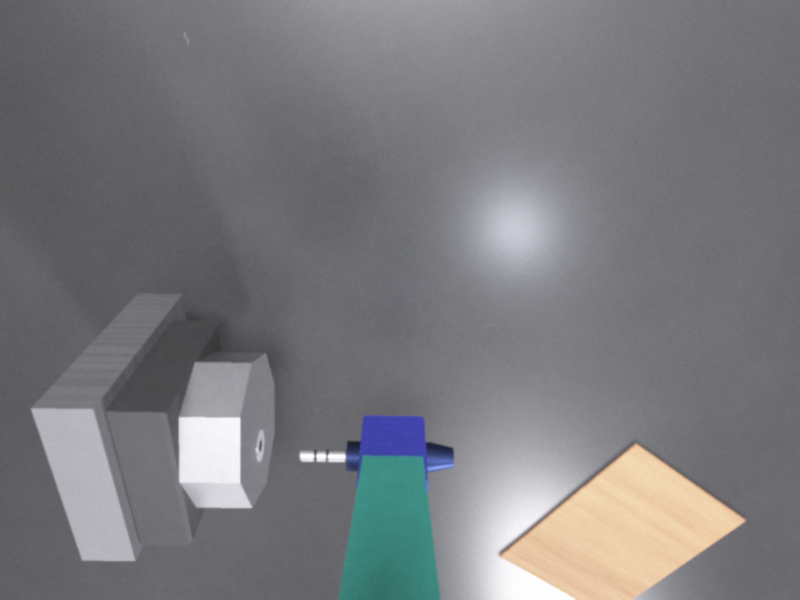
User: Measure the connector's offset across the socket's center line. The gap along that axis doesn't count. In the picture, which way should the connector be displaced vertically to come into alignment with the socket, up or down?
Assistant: Up
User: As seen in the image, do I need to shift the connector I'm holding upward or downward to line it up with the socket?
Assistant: upward
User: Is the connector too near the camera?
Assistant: Yes
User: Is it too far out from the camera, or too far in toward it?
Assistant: Too far in toward the camera, 2.9 mm.
